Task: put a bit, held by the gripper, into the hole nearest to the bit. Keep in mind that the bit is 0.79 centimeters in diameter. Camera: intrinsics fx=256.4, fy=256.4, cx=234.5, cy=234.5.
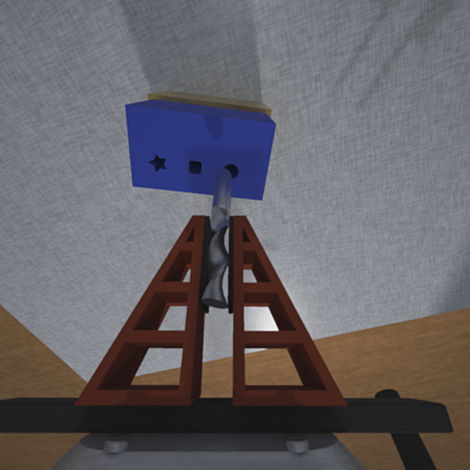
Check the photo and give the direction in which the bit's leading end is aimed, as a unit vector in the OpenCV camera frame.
[-0.01, -0.63, 0.78]

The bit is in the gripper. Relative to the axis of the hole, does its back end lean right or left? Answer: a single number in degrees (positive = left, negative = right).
-1.4

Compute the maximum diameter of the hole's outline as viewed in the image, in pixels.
15 px

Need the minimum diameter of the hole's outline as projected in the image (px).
15 px

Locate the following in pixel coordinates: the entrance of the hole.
(230, 171)

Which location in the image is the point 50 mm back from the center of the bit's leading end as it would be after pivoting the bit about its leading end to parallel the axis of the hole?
(217, 221)

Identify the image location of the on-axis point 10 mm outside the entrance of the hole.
(230, 177)

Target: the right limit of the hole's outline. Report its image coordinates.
(238, 172)

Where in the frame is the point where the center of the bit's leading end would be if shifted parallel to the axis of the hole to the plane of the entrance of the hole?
(224, 169)

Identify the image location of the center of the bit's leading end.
(223, 175)

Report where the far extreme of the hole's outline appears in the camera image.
(230, 179)

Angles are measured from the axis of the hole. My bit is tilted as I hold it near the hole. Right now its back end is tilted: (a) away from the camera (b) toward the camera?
a
